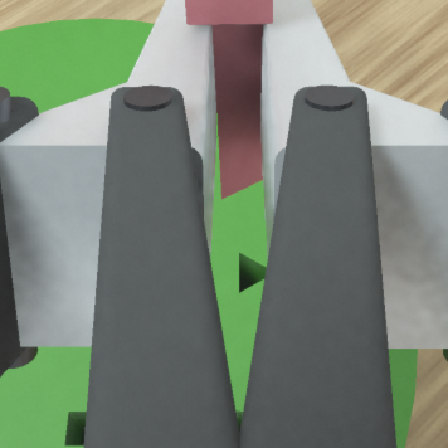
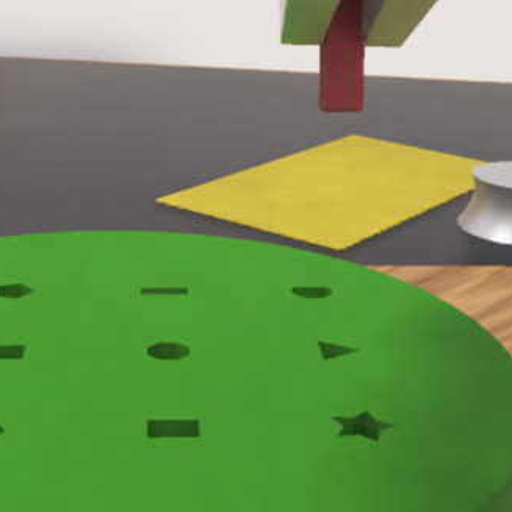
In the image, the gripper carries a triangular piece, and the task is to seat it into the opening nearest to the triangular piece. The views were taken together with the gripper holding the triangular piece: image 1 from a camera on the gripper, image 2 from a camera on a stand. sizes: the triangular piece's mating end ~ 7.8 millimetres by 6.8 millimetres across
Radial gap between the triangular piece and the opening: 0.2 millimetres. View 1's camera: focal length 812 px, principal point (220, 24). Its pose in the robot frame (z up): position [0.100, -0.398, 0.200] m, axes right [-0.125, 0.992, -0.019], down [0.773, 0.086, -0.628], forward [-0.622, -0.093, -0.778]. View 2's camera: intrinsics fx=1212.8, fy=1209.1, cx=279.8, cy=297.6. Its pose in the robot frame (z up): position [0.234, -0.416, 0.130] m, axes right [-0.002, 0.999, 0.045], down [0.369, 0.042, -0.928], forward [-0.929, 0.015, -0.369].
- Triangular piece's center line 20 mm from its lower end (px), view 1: (233, 91)
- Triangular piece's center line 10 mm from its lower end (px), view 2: (337, 49)
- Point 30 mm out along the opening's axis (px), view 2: (344, 189)
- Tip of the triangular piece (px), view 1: (236, 180)
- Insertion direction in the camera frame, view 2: [-0.04, 0.93, 0.37]
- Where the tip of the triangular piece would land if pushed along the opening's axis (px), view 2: (320, 357)
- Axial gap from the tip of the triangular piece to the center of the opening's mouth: 44.2 mm
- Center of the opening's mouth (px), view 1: (251, 272)
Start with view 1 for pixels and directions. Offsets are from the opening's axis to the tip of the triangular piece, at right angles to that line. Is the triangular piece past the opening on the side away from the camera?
No
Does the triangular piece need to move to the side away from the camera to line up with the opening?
Yes
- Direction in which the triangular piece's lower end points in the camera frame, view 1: [0.03, 0.76, 0.65]
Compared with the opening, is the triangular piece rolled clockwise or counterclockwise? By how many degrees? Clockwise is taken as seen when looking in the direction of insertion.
0°
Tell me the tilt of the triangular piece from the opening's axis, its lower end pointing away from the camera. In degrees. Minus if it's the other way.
-10
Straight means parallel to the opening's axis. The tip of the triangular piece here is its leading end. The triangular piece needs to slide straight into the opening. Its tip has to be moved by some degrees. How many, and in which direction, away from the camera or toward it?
10 degrees, away from the camera.
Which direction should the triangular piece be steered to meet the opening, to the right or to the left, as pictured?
It should be steered to the right.
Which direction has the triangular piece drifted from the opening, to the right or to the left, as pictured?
It has drifted to the left.
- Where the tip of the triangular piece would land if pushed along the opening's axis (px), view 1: (237, 287)
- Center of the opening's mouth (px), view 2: (333, 350)
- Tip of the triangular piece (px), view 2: (336, 111)
